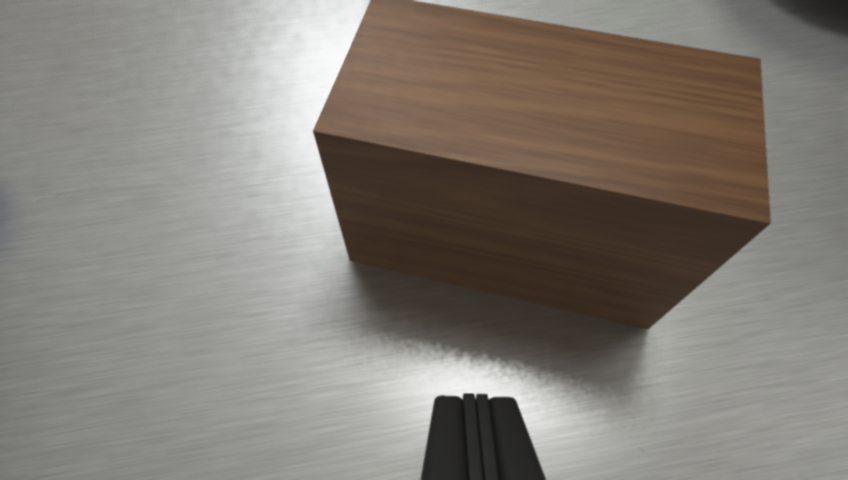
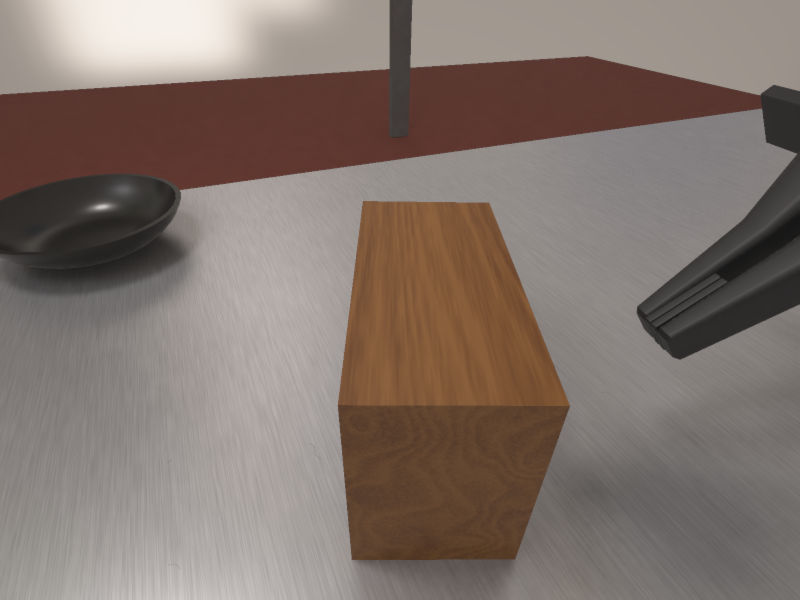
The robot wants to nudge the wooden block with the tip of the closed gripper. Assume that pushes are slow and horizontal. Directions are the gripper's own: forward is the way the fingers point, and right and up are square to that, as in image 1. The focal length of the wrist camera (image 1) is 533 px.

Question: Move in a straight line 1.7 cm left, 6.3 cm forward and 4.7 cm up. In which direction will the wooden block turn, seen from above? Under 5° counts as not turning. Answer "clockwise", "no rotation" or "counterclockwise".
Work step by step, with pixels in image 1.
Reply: The push goes from (473, 418) to (407, 127).
In image 1, it goes mostly up.
The center of mass is at (522, 175). Projected to the push's height, it's at (529, 151).
The push's line passes left of the center of mass.
Pushing up, left of the center of mass, turns it clockwise.
Answer: clockwise

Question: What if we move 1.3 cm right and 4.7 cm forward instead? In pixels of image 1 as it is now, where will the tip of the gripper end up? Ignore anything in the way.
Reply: (506, 301)
